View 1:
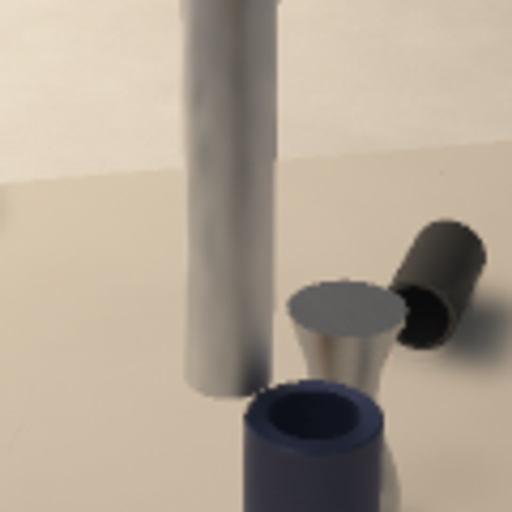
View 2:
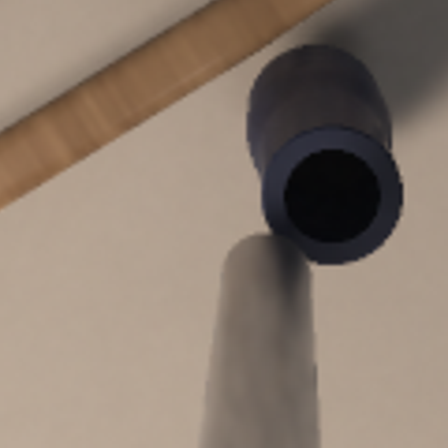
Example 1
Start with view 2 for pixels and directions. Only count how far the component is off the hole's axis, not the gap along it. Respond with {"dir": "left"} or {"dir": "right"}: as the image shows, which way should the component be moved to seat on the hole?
{"dir": "right"}

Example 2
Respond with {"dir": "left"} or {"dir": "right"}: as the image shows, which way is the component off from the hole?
{"dir": "left"}

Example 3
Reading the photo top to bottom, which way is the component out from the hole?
Toward the bottom

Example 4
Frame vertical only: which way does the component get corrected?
Toward the top

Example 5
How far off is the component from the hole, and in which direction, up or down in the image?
9.7 mm down
